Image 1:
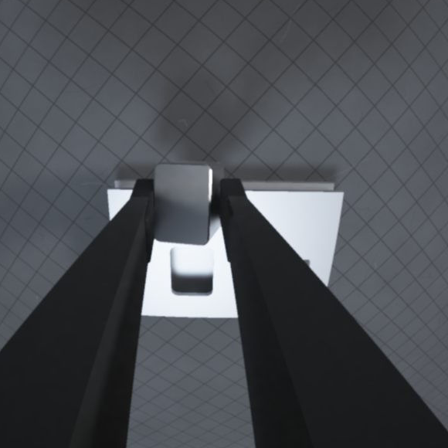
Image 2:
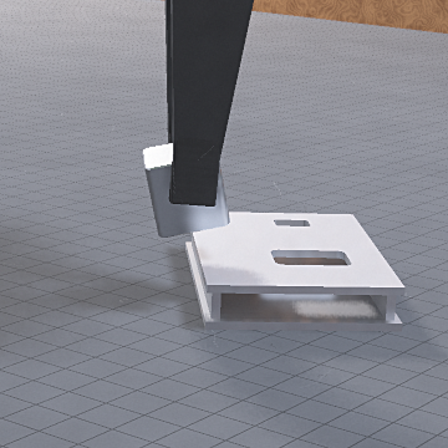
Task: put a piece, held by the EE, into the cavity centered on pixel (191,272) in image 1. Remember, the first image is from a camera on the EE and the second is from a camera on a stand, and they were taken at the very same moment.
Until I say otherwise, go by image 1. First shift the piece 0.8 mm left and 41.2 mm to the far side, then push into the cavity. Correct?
No. Tilt the piece's tail end 12 degrees right and 12 degrees to the far side, pivoting on its leading end. Then make that move, and guide it straight in.
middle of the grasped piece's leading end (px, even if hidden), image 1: (199, 194)
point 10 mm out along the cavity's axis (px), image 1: (190, 284)
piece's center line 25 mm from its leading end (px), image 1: (182, 203)
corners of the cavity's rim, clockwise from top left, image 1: (169, 246), (214, 246), (212, 296), (171, 295)
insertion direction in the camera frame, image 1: [0.04, -0.32, 0.95]
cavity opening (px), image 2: (310, 257)
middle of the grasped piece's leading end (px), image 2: (193, 221)
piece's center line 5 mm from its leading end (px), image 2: (190, 208)
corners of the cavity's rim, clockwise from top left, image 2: (269, 249), (343, 250), (353, 265), (276, 264)
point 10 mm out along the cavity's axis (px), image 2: (312, 229)
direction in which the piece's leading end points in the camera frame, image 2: [0.16, 0.89, 0.44]
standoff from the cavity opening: 11.3 mm
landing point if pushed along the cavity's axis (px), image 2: (191, 253)
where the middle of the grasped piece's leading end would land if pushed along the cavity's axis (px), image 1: (199, 185)
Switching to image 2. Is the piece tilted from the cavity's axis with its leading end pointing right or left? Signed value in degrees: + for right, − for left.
11
